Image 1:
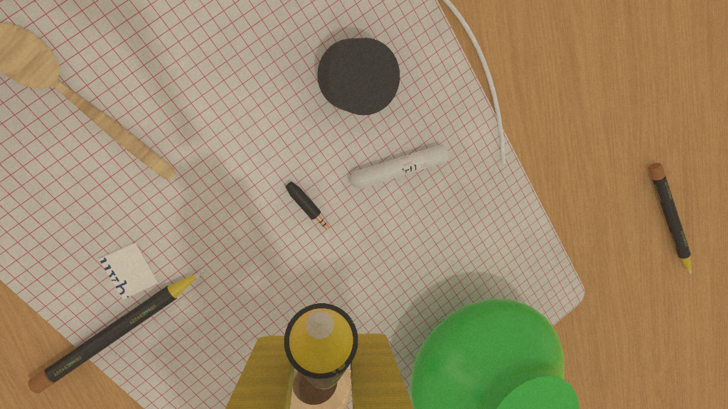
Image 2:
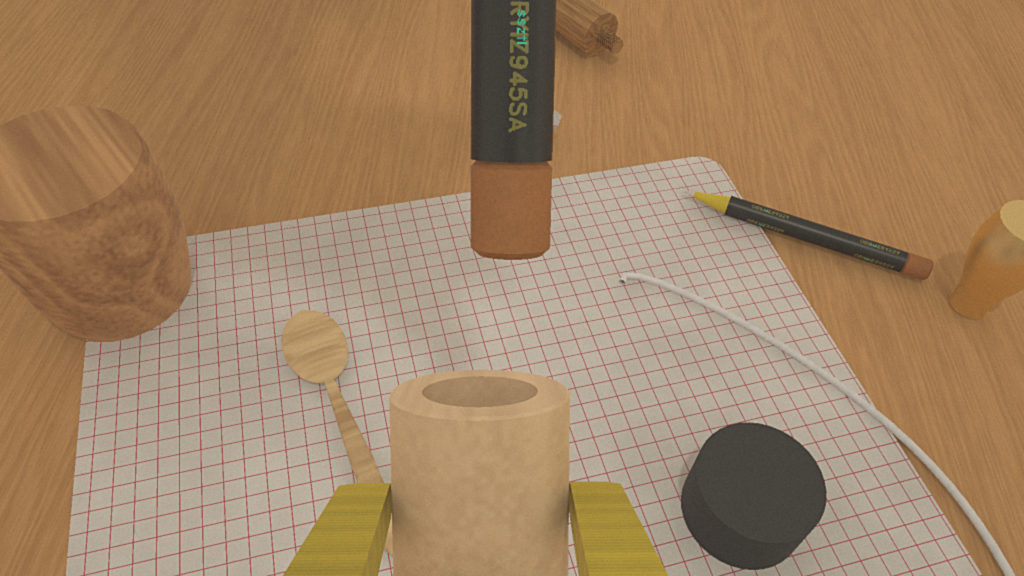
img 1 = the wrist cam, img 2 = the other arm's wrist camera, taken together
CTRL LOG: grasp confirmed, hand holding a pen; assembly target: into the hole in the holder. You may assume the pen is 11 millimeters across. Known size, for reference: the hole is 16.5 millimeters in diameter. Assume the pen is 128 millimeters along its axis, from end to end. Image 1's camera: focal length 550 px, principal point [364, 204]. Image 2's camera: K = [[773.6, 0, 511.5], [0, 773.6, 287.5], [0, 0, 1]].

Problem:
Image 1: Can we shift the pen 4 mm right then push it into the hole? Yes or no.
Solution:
No. That move goes the wrong way. Swing the pen's tail end 3° left and 5° up in the image, pivoting on its leading end. Move the pen 4 mm left. Then push it straight in.
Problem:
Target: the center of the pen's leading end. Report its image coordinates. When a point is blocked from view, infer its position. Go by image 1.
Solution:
[323, 371]
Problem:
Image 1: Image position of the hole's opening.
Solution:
[314, 380]
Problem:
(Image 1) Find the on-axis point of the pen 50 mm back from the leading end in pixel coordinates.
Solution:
[323, 362]
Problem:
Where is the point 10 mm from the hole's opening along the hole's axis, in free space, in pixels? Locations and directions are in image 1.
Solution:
[312, 377]
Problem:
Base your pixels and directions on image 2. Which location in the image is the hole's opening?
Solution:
[480, 390]
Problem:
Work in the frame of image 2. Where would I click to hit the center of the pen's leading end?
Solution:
[510, 253]
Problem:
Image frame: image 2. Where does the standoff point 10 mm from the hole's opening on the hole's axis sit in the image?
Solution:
[479, 321]
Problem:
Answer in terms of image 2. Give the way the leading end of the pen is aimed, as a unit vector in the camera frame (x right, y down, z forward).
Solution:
[-0.01, 0.97, 0.23]
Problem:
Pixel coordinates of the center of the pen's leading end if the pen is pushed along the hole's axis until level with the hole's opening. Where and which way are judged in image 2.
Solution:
[510, 393]
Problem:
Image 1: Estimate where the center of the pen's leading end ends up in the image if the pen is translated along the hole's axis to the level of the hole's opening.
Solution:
[327, 378]
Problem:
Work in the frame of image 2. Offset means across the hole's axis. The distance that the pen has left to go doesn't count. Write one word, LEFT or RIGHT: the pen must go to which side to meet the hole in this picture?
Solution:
LEFT
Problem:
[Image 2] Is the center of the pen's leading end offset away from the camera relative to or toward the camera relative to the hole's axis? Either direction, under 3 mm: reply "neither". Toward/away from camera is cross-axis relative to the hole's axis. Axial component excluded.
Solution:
neither
